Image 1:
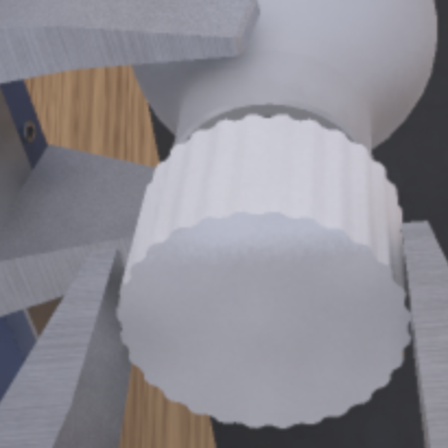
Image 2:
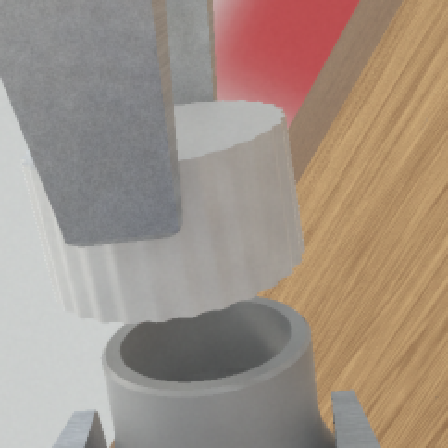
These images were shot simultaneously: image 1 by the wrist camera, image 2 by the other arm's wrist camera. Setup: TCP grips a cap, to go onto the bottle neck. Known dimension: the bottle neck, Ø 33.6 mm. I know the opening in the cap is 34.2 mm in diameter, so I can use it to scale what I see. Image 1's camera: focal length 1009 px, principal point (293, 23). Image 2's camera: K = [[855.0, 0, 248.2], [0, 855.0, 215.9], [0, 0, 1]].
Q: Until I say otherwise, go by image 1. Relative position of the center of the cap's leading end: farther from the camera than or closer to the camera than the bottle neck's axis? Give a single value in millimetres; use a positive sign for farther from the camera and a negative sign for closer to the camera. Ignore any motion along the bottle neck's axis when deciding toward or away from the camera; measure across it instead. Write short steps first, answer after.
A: Image 1: leading end at (272, 222), bottle neck at (271, 184)
Image 2: leading end at (179, 265), bottle neck at (206, 337)
Let g be the gap along the axis, d the offset away from image 1's camera, and s the offset to the right in image 1
s ≈ 0.6 mm
In image 1 it looks 5.7 mm out along the axis: 0.65 g + 0.76 d = 5.7
In image 2 it looks 11.6 mm out along the axis: 0.89 g - 0.16 d + 0.42 s = 11.6
Solving: g = 12.2 mm, d = -3.0 mm
=> -3.0
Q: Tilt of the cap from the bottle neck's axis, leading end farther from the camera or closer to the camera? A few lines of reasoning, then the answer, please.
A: Leading end at (272, 222)
20 mm back along its center line: (264, 318)
If it were straight, that would be at (265, 323)
The difference has a component of 4.7 px closer to the camera
At about 5.19 px/mm, that's 4.7 / 5.19 = 0.9 mm
Its tail end leans asin(0.9 / 20) = 3° that way, so its leading end points farther from the camera
=> Farther
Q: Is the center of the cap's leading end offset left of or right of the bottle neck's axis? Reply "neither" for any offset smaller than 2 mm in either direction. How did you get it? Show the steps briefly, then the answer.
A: Leading end at (272, 222), bottle neck at (271, 184)
Gap along the axis ≈ 12.2 mm
Pushed straight on, it lands at (275, 170)
Its miss has a component of 3.5 px right
Scale that way ≈ 6.13 px/mm
Offset = 3.5 / 6.13 = 0.6 mm
=> neither
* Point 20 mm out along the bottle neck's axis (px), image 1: (264, 273)
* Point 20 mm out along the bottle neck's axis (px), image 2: (189, 219)
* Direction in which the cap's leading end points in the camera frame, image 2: [0.15, 0.93, 0.32]
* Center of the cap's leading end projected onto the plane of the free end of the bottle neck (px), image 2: (189, 335)
